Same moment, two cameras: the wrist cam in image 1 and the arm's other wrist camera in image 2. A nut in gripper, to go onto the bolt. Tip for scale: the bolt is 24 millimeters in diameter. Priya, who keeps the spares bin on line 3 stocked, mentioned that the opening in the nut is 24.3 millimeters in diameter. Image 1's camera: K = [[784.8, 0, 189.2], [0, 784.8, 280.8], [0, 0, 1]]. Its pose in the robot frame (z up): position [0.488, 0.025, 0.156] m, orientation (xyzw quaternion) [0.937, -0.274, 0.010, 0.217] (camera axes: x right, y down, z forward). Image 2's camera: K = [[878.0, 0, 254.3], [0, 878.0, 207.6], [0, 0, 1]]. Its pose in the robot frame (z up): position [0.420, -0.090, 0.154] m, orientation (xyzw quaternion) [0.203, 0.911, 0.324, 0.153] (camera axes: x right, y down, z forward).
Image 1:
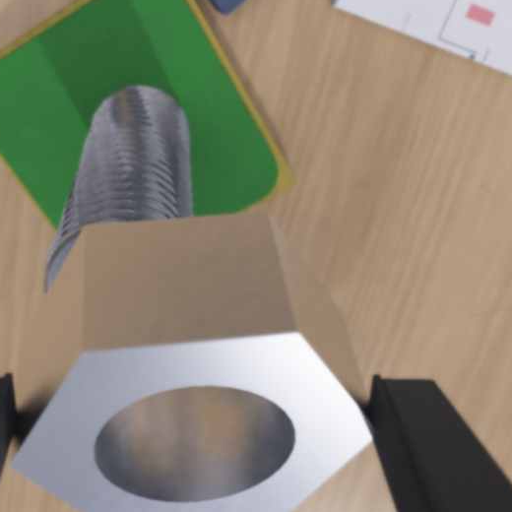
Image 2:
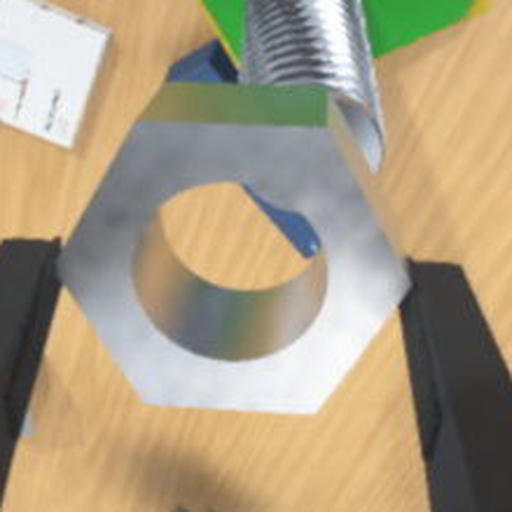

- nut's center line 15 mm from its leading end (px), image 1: [191, 412]
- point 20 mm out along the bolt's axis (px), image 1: [108, 365]
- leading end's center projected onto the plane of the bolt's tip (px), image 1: [182, 280]
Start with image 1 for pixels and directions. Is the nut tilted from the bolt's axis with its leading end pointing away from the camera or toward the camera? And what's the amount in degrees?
15 deg toward
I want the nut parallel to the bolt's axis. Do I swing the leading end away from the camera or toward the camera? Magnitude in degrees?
15 deg away
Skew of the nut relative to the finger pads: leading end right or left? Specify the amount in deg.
4 deg left
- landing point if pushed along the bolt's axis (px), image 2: [246, 164]
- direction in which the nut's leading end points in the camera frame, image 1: [-0.08, -0.69, 0.72]
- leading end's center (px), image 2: [244, 214]
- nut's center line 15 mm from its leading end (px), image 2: [233, 257]
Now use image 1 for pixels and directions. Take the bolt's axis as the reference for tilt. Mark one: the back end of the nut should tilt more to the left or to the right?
left
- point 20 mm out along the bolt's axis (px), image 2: [315, 238]
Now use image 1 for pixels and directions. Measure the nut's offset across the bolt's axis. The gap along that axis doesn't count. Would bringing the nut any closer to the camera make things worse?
Yes
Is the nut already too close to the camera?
Yes
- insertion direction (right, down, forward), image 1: [-0.01, -0.47, 0.88]
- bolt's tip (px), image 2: [310, 156]
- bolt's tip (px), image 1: [118, 291]
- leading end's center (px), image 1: [182, 324]
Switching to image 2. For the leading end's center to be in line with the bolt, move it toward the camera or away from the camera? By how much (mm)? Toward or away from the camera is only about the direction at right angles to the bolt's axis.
1.3 mm toward
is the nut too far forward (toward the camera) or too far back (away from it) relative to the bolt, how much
too far back, 1.3 mm
